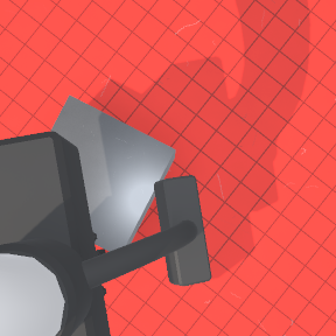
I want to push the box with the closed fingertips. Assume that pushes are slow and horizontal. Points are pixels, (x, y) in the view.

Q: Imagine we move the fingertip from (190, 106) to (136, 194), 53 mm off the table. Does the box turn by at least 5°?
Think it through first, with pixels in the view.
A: In the view, it goes mostly down.
The center of mass is at (99, 178).
The push's line passes right of the center of mass.
Pushing down, right of the center of mass, turns it clockwise.
Answer: Yes
